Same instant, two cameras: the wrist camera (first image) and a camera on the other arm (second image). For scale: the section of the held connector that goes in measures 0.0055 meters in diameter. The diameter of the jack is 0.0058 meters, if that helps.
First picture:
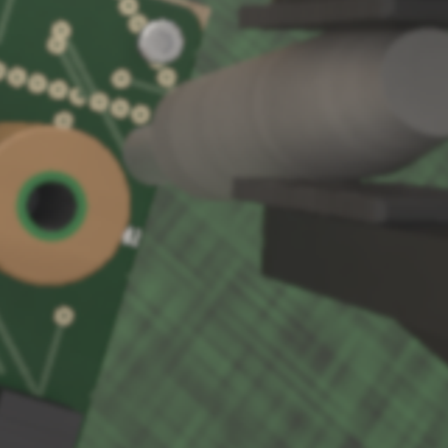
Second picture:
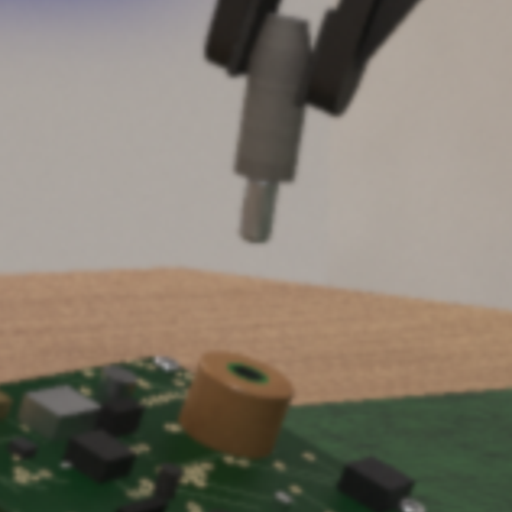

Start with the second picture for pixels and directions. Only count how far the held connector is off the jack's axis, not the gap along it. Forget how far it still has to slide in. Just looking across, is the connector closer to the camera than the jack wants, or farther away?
farther away
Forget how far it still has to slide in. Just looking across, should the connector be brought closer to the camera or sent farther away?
closer
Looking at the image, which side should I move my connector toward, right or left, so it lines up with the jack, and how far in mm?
Right, 6.7 mm
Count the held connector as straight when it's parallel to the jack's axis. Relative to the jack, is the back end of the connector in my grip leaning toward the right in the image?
No
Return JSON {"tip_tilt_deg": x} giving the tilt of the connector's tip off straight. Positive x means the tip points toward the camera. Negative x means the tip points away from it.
{"tip_tilt_deg": 2}
